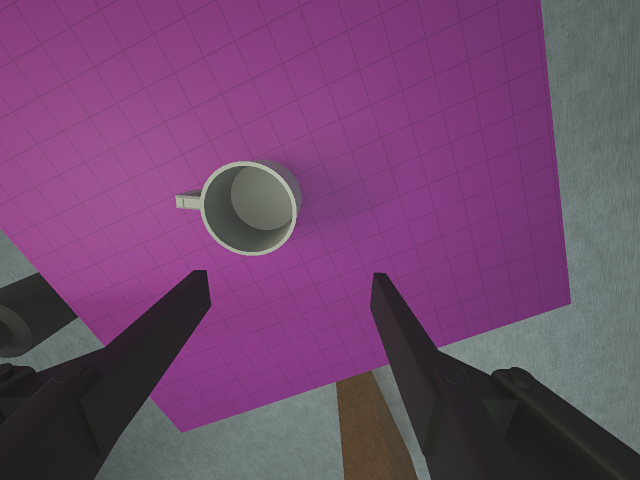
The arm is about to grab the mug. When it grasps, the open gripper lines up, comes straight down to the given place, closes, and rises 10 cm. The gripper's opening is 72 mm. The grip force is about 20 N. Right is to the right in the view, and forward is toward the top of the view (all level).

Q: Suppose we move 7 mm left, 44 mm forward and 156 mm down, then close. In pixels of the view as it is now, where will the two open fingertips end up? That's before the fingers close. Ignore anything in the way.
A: [260, 167] and [333, 169]

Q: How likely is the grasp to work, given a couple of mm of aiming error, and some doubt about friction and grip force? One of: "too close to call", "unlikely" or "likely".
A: unlikely

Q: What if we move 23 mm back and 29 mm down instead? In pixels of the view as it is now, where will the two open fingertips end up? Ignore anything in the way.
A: [235, 298] and [358, 300]

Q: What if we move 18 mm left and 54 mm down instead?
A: [214, 246] and [325, 248]

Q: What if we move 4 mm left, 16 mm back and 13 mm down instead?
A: [215, 303] and [355, 305]

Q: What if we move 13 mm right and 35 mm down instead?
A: [256, 257] and [381, 259]

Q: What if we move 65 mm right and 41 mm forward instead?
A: [361, 196] and [542, 200]

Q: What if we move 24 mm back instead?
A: [215, 334] and [367, 335]

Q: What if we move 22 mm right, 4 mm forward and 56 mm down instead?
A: [277, 239] and [387, 241]

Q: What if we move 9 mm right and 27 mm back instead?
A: [237, 338] and [387, 340]
